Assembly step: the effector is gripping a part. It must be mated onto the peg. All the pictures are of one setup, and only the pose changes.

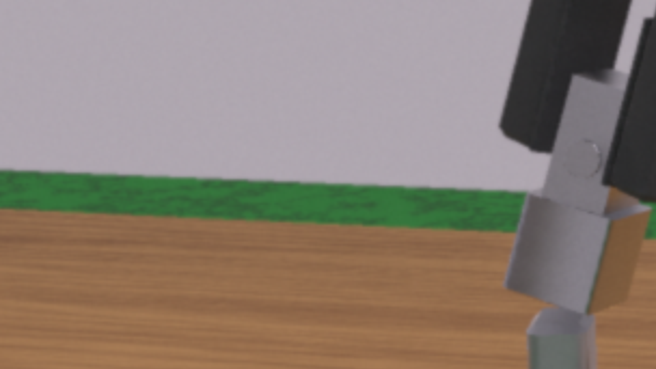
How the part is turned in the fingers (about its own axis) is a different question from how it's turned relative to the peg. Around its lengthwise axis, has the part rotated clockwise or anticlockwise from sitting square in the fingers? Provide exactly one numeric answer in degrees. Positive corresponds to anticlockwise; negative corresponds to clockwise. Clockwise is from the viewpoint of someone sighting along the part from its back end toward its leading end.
31

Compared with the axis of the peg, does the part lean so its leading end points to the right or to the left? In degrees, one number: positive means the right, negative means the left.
-17

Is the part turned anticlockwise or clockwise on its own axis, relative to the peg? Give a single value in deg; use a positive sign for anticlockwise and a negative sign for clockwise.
-13
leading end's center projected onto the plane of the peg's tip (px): (566, 313)
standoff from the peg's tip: 3.4 mm

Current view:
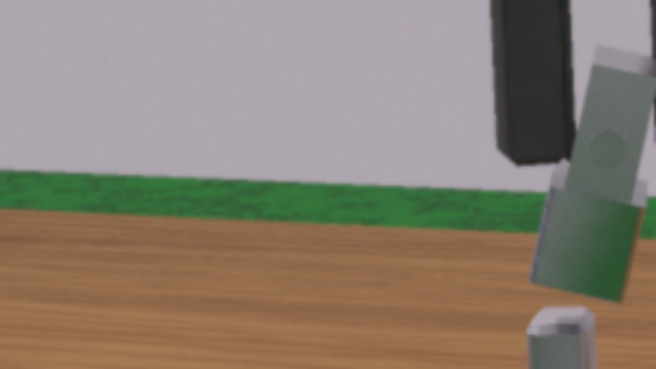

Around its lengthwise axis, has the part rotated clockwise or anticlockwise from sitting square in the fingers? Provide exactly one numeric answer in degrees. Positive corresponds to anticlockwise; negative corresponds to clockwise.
-15

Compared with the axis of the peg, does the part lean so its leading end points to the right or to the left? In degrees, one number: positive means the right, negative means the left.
-15

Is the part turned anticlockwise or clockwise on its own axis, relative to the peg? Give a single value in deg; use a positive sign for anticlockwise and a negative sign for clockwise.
4
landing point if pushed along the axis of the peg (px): (579, 323)
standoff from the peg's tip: 8.0 mm

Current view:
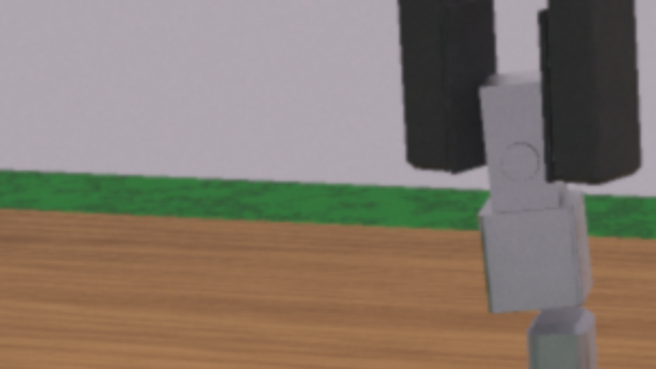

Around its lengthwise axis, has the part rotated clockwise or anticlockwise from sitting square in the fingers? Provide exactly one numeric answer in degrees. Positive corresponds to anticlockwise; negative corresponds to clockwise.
31

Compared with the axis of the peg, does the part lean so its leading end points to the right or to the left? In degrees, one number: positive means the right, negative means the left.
4

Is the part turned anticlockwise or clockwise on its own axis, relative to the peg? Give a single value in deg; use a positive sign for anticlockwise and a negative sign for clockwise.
2
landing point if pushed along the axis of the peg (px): (541, 315)
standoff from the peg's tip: 2.9 mm

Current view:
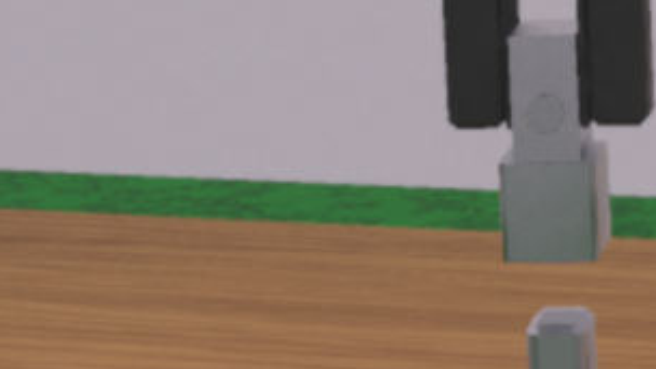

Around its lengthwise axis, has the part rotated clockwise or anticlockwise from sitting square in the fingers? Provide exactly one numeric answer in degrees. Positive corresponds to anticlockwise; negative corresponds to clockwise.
0

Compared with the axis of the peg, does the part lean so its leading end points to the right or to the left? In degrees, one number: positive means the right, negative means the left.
0

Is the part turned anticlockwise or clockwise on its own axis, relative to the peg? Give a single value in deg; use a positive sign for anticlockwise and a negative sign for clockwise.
0
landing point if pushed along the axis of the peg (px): (560, 315)
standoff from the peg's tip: 11.9 mm

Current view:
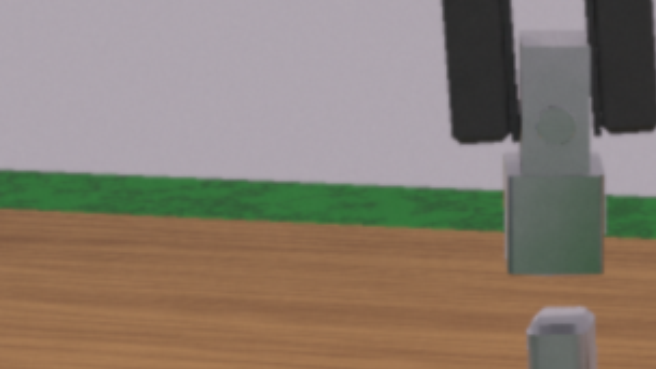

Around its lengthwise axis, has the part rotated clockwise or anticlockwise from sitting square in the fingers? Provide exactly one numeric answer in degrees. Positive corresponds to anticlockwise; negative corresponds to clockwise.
2

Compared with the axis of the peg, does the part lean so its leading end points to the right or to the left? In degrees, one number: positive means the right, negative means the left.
-2

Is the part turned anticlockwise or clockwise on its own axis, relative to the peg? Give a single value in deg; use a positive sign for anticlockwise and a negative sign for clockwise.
9
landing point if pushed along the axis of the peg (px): (556, 321)
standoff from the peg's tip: 10.6 mm

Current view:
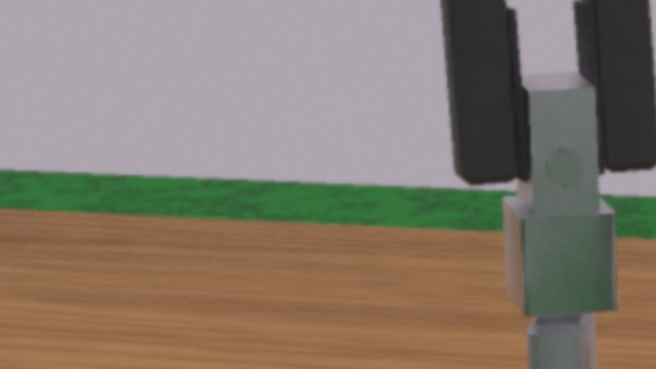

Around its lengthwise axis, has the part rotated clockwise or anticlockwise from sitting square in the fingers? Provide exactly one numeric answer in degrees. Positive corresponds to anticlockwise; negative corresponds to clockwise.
0

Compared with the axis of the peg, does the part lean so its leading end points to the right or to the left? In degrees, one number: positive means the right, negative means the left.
0

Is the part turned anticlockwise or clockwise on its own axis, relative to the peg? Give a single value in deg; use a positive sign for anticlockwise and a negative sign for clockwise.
16
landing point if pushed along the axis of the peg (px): (562, 312)
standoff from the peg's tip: 1.9 mm

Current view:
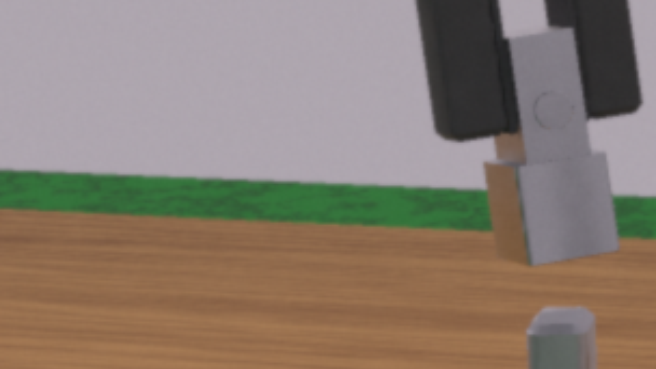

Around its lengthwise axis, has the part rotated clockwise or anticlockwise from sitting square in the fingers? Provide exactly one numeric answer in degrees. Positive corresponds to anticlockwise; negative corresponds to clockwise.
0

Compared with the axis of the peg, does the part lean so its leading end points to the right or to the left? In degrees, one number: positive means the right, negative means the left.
6

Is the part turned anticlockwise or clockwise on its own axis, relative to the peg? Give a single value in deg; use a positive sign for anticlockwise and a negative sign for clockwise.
23
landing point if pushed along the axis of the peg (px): (560, 315)
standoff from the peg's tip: 11.1 mm

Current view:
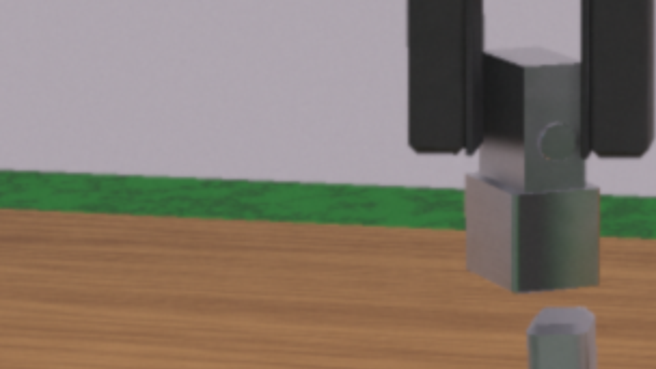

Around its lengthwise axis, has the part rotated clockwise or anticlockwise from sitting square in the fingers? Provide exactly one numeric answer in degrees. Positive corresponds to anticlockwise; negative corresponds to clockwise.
30

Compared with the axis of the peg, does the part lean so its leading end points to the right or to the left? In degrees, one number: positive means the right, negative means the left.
-2

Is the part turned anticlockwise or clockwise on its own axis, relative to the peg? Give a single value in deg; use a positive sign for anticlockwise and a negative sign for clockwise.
30
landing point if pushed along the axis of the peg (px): (533, 315)
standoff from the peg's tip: 6.9 mm
